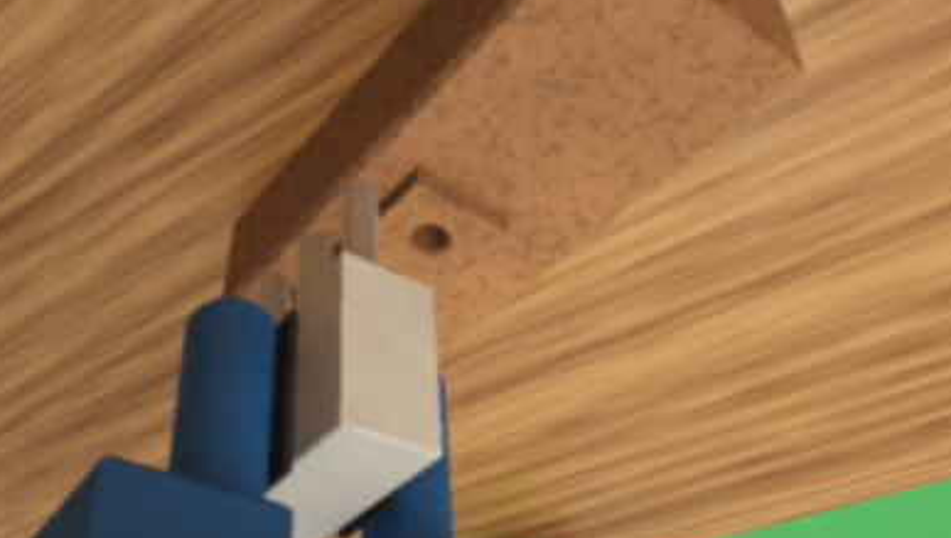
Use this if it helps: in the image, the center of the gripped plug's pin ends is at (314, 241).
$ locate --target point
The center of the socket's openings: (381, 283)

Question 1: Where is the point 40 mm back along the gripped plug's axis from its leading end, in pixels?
(306, 491)
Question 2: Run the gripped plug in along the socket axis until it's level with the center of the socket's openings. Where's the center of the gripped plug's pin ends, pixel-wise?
(317, 211)
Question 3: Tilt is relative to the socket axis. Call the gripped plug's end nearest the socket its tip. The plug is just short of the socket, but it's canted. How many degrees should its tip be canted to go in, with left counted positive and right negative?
-2°
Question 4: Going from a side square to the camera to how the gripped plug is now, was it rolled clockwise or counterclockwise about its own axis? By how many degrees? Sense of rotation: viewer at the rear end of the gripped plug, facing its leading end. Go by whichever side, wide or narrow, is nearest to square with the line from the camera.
Clockwise, 29 degrees
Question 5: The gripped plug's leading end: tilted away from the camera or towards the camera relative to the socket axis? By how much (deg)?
Towards, 2 degrees
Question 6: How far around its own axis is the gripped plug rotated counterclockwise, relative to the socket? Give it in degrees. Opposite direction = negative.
2
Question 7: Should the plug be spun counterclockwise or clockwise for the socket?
Clockwise
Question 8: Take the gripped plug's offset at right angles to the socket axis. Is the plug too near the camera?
Yes
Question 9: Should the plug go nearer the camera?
No
